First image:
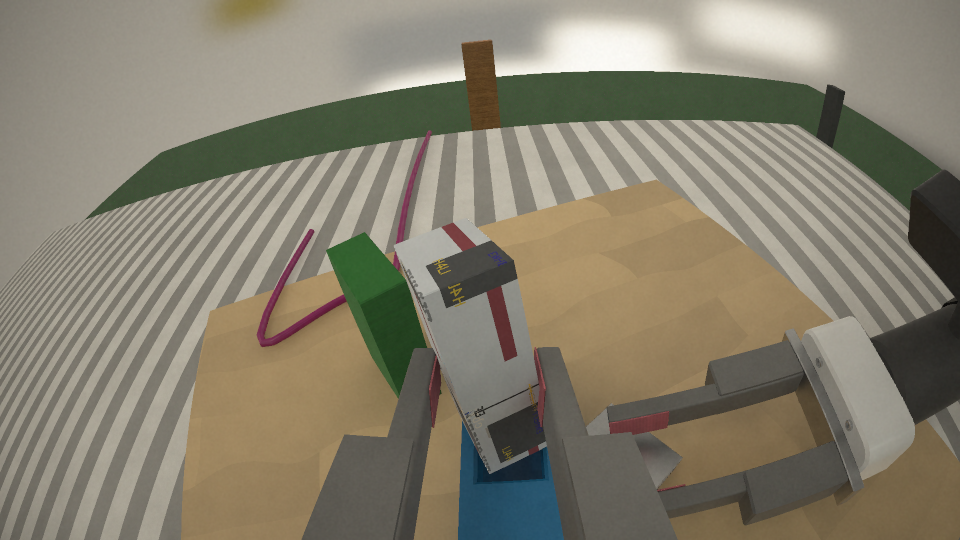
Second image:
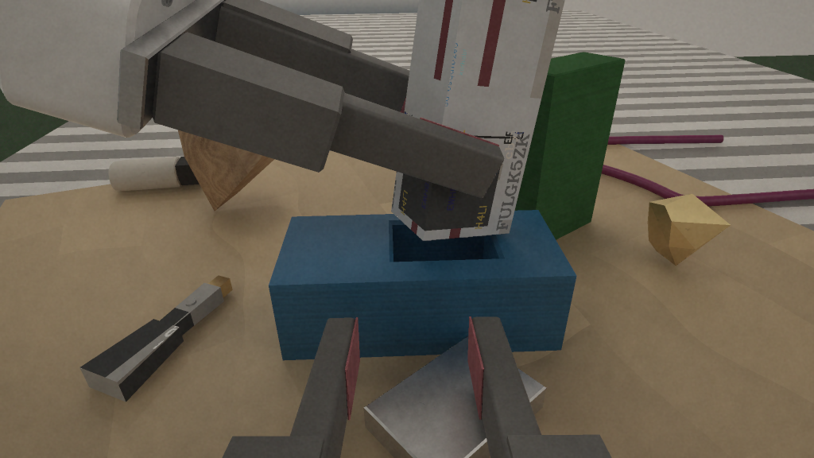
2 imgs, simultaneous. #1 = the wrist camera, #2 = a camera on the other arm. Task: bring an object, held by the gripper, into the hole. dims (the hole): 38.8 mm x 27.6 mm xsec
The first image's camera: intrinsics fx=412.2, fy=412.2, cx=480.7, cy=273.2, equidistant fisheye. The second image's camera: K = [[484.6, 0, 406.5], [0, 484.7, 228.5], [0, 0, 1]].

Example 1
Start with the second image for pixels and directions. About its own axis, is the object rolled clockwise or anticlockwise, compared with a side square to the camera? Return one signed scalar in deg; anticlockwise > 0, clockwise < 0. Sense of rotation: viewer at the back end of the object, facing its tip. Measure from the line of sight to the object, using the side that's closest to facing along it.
35
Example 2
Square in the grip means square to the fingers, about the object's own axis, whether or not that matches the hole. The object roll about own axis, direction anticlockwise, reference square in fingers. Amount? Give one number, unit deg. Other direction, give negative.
22
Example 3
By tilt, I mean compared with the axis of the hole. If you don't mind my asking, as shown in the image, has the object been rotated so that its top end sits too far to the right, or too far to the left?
Its top end sits 8° too far to the right.
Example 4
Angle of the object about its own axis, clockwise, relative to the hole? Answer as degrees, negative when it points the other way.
-24
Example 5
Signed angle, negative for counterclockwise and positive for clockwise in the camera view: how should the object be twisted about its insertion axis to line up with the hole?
24°
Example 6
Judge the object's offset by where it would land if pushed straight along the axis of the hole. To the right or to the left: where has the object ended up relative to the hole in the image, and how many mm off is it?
To the right, 2 mm
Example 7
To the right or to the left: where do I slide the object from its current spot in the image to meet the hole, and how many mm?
To the left, 2 mm
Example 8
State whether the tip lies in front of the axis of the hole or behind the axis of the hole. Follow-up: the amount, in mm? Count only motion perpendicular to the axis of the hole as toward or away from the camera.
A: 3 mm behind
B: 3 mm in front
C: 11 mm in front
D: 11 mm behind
A
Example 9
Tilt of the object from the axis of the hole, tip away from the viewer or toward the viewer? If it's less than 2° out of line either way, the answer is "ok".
toward
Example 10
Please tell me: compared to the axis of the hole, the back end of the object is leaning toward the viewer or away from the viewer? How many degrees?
away, 8°
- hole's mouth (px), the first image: x=509, y=438
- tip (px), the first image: x=501, y=428
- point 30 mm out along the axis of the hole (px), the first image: x=505, y=402
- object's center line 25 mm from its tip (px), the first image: x=489, y=389
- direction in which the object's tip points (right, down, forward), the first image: [0.22, 0.83, 0.50]
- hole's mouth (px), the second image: x=442, y=238
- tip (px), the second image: x=449, y=222
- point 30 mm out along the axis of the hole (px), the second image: x=445, y=166
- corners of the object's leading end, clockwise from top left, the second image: x=391, y=212, x=470, y=207, x=509, y=233, x=422, y=241
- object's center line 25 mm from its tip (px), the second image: x=460, y=160
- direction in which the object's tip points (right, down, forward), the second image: [-0.13, 0.91, 0.39]
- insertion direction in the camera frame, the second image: [0.01, 0.86, 0.51]
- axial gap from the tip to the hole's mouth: 5 mm
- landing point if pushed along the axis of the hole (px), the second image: x=448, y=233
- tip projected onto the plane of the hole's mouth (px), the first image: x=502, y=433
